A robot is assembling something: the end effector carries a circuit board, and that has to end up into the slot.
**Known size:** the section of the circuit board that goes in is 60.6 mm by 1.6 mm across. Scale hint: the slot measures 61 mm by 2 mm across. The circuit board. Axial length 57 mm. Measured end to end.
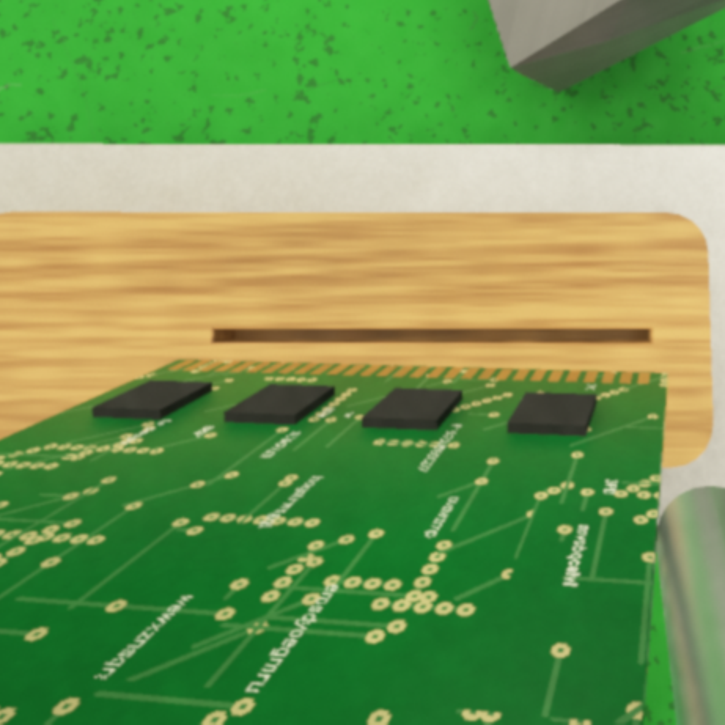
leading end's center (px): x=413, y=371
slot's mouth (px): x=432, y=335
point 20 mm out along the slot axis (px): x=390, y=345
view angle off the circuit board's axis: 29°
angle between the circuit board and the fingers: 9°

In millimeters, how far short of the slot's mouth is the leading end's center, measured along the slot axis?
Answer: Can't tell exactly when looking along the axis: about 7 to 18 mm. A side view would help.
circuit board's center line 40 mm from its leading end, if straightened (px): x=248, y=437
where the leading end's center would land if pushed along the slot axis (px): x=438, y=361

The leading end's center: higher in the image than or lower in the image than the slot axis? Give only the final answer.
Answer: lower

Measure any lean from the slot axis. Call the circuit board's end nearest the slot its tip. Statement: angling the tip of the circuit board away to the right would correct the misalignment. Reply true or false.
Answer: false

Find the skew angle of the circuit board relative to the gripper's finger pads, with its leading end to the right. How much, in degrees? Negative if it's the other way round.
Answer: 7

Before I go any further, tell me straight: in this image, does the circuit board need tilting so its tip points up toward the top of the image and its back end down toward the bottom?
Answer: No

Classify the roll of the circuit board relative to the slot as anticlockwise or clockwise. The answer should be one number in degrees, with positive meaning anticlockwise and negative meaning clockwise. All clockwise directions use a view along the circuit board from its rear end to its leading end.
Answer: 0

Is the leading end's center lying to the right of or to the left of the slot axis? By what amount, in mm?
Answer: right, 1.0 mm

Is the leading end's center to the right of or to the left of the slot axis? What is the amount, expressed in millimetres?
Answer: right, 1.0 mm
